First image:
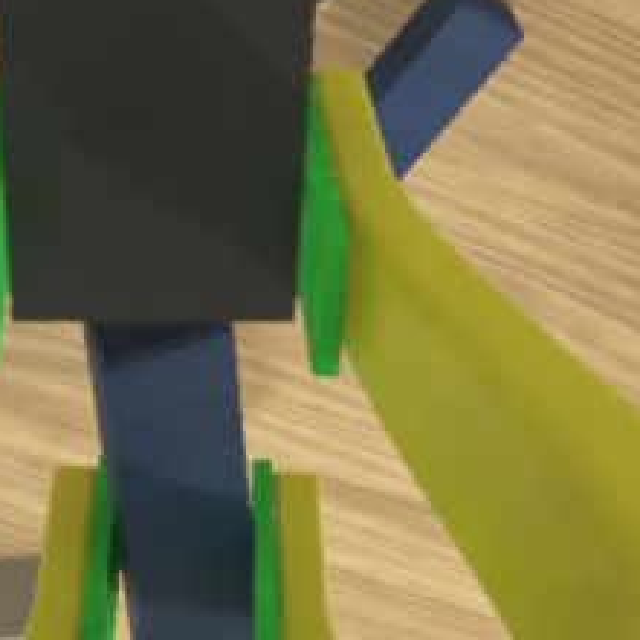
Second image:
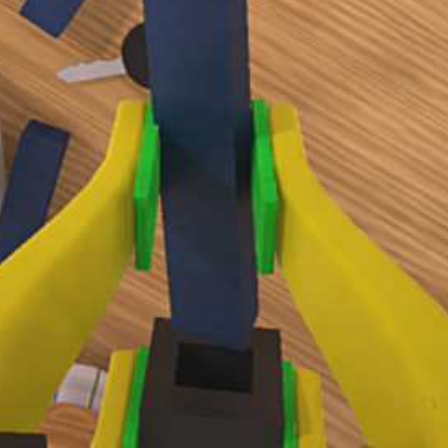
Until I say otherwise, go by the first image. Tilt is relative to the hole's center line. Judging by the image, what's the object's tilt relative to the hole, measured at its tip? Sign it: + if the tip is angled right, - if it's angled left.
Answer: -6°

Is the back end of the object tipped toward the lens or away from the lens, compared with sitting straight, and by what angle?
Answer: Toward the lens, 2°

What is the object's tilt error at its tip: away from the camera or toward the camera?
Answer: The tip is off by 2° away from the camera.
